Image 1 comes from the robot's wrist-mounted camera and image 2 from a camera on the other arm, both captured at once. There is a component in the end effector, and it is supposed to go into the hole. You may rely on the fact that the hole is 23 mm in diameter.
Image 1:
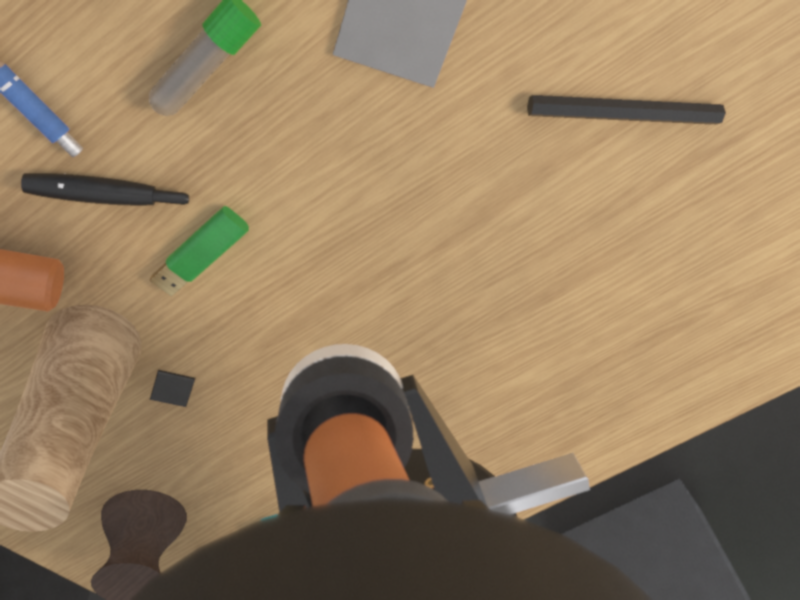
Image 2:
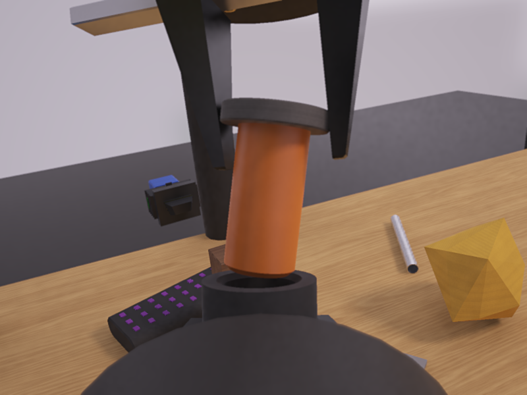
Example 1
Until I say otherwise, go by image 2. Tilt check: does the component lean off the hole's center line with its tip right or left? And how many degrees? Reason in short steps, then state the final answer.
Tip at [258, 270]
30 mm back along its center line: [269, 173]
If it were straight, that would be at [256, 173]
The difference has a component of 12.6 px right
At about 3.27 px/mm, that's 12.6 / 3.27 = 3.9 mm
Its back end leans asin(3.9 / 30) = 7° that way, so its tip points left
=> left, 7°
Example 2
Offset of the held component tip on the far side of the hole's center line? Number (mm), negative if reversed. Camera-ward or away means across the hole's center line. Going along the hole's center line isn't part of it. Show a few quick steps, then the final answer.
Image 2: tip at [258, 270], hole at [259, 278]
Image 1: tip at [347, 451], hole at [344, 438]
Let g be the gap along the axis, d the offset away from image 2's camera, and s the offset to the right in image 2
s ≈ -0.1 mm
In image 2 it looks 2.5 mm out along the axis: 0.98 g + 0.21 d = 2.5
In image 1 it looks 3.2 mm out along the axis: 0.44 g - 0.86 d - 0.24 s = 3.2
Solving: g = 3.0 mm, d = -2.2 mm
=> -2.2
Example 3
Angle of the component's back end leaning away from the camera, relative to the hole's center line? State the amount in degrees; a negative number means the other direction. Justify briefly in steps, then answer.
If it were straight, the component would be seen about 79° from end-on
It's seen about 77° from end-on
Its back end leans 79 - 77 = 2° closer to the camera, so its tip points farther from the camera
=> -2
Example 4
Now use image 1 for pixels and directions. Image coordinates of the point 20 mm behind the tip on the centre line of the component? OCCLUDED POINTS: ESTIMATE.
[360, 491]
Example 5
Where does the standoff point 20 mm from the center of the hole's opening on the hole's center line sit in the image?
[346, 478]
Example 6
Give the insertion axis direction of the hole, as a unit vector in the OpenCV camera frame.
[-0.09, -0.26, 0.96]
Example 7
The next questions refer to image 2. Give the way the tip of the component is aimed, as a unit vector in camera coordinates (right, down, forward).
[-0.11, 0.99, 0.06]
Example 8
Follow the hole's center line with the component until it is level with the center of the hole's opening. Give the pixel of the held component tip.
[259, 279]
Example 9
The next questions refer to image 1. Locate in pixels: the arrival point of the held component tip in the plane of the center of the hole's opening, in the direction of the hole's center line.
[347, 445]
